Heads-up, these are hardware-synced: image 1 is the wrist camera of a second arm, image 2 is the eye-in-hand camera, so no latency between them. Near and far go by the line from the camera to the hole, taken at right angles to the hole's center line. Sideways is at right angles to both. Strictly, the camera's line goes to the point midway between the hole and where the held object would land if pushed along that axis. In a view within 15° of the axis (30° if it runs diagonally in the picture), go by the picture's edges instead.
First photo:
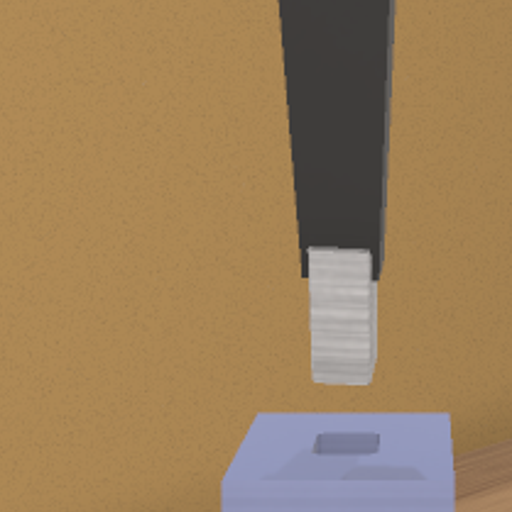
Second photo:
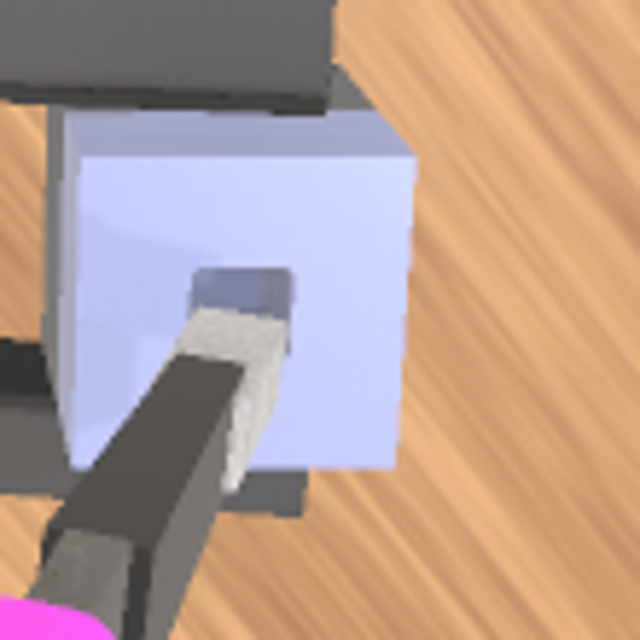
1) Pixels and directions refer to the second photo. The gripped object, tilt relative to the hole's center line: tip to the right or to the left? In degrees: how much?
Right, 17°
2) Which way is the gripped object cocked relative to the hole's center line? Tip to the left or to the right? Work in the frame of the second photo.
Right
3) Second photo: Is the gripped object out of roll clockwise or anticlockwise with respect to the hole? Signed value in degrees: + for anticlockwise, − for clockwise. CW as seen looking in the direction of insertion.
-5
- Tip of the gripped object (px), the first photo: (345, 368)
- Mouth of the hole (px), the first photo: (346, 443)
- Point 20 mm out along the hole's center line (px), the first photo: (345, 223)
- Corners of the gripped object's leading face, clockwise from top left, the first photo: (321, 352), (377, 355), (370, 386), (311, 383)
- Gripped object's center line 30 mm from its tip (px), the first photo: (339, 42)
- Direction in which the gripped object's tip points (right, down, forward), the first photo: [-0.01, 0.93, 0.36]
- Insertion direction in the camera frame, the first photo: [0.00, 1.00, 0.05]
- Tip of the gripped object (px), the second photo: (236, 355)
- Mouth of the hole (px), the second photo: (240, 315)
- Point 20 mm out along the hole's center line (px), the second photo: (299, 437)
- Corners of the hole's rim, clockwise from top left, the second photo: (191, 267), (294, 266), (289, 363), (187, 363)
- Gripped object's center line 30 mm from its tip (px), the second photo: (121, 568)
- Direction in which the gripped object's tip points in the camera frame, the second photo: [0.34, -0.30, 0.89]
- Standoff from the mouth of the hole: 7.2 mm
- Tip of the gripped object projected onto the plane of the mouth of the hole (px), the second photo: (218, 315)
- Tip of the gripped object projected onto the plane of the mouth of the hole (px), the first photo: (345, 447)
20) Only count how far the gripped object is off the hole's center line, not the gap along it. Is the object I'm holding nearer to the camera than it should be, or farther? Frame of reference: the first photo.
It's nearer than it should be.
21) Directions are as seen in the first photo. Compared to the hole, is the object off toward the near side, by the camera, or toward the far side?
Toward the near side, 1.3 mm.
